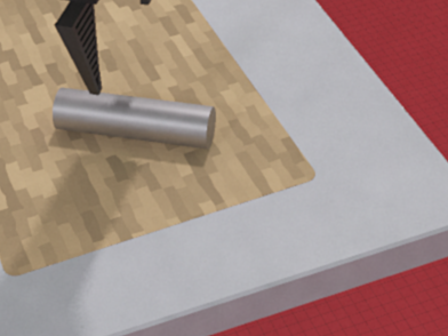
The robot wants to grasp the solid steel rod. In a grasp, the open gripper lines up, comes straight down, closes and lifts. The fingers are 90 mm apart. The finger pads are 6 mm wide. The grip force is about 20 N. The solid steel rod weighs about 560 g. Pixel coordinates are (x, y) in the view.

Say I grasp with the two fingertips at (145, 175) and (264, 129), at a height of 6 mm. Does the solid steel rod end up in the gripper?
No
